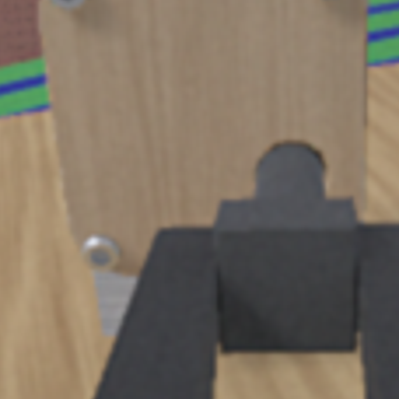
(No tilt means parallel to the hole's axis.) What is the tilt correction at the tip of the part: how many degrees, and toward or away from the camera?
11° toward the camera

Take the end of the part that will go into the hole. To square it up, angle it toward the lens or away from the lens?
Toward the lens

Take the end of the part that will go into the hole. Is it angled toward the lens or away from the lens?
Away from the lens

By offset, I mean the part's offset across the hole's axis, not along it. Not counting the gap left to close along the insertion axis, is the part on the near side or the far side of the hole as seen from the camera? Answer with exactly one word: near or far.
near

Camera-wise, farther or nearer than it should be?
Nearer

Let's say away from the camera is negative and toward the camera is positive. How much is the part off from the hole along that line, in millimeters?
+5.5 mm
